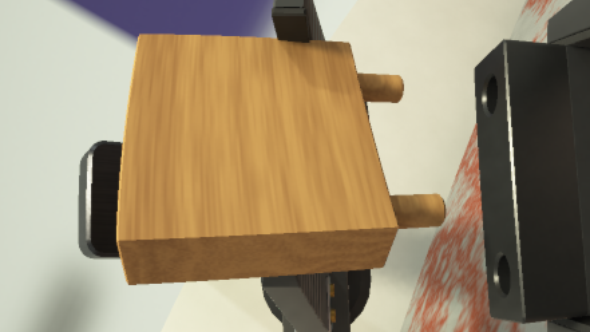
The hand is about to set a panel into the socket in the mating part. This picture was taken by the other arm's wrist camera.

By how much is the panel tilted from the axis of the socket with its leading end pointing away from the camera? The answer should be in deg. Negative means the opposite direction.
+8
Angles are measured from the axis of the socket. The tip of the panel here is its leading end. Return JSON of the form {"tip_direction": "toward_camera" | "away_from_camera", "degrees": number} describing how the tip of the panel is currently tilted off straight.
{"tip_direction": "away_from_camera", "degrees": 8}
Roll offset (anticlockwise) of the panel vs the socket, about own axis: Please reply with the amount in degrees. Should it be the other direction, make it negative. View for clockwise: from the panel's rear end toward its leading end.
+32
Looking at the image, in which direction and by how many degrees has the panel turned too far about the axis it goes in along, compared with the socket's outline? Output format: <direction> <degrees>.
counterclockwise 32
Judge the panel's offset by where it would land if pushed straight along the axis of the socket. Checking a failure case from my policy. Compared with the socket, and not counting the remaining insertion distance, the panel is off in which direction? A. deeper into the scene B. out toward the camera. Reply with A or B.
A
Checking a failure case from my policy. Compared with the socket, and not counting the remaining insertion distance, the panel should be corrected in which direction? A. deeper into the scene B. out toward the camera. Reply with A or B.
B
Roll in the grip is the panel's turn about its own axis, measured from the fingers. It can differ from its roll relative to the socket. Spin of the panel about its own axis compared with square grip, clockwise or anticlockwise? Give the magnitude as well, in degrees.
32° anticlockwise
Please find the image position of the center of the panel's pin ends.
(418, 144)
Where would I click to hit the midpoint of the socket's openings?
(495, 183)
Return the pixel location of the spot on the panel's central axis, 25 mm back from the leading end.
(300, 144)
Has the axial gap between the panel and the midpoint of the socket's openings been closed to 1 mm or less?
no
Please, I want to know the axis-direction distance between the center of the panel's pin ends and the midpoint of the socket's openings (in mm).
10.8
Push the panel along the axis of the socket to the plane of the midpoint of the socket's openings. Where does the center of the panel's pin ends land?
(467, 144)
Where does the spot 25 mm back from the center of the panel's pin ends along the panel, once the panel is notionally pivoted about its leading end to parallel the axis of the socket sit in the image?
(298, 144)
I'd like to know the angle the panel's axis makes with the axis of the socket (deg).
8
